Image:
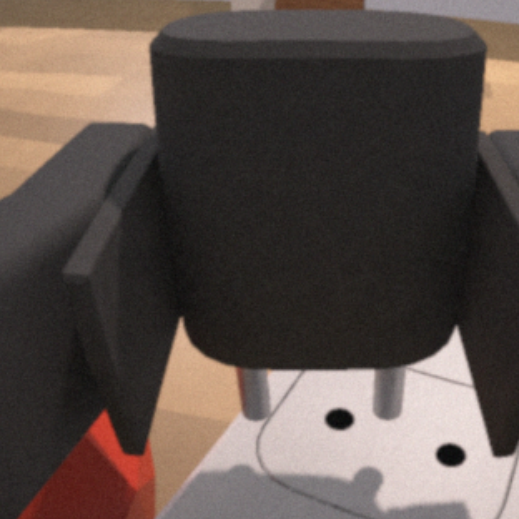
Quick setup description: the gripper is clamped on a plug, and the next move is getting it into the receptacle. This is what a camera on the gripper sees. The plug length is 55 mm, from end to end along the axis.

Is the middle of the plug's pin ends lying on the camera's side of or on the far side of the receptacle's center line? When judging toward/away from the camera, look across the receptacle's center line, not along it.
Camera's side
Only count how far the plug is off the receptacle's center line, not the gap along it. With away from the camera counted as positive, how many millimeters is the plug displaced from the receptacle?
-3 mm
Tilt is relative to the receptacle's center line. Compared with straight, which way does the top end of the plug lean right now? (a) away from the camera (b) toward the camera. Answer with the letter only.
a
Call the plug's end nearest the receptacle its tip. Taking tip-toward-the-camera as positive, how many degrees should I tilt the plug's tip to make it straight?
-4 degrees
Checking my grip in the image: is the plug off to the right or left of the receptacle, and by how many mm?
Left, 11 mm
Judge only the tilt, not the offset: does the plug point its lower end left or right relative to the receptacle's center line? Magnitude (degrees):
Right, 1°
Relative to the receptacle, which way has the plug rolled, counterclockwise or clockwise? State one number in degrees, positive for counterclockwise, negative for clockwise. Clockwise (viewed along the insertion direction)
+26
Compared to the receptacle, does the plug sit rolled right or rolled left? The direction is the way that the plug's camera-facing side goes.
Right
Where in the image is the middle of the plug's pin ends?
[321, 413]
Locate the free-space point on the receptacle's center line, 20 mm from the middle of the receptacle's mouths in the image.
[406, 353]
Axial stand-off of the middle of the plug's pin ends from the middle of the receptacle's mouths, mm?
9 mm
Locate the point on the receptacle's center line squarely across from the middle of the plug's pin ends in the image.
[399, 403]
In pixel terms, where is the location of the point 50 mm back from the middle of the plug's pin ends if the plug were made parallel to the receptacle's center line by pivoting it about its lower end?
[326, 81]
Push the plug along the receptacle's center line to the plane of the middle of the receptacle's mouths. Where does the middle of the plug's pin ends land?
[321, 447]
